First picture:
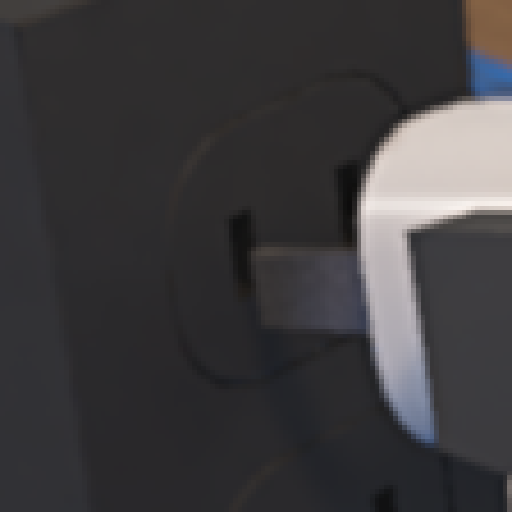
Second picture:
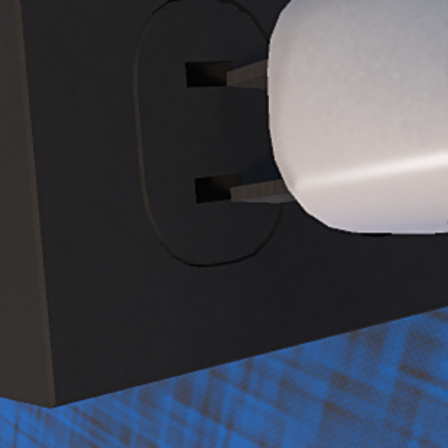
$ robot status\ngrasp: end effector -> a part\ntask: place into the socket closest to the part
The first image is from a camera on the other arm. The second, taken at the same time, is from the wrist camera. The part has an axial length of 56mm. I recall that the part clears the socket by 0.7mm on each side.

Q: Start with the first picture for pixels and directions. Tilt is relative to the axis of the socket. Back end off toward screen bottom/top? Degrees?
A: Toward screen top, 11°
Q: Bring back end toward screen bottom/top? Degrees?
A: Toward screen bottom, 11°
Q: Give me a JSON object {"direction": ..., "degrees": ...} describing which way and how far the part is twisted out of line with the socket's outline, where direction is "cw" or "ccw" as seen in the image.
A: {"direction": "cw", "degrees": 7}
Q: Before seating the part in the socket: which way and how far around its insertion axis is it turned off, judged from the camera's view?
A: clockwise 7°
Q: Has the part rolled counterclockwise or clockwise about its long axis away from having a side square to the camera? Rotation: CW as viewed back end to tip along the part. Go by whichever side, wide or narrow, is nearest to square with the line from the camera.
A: counterclockwise
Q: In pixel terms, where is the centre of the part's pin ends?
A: (311, 270)
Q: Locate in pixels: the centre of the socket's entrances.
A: (298, 229)
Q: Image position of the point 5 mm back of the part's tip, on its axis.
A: (354, 271)
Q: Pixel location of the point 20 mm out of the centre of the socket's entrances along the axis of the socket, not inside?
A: (473, 278)
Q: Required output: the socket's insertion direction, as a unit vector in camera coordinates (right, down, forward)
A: [-0.67, -0.20, 0.71]
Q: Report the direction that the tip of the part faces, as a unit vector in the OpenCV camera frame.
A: [-0.70, -0.01, 0.72]
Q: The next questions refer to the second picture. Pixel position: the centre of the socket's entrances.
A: (214, 131)
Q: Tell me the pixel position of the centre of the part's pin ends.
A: (249, 138)
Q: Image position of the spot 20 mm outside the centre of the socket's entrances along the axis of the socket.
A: (394, 108)
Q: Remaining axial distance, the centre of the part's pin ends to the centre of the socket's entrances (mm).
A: 2.3 mm
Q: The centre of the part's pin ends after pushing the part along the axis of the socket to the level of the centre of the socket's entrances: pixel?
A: (231, 140)
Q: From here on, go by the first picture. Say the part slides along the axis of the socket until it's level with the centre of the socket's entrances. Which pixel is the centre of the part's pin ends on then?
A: (292, 264)
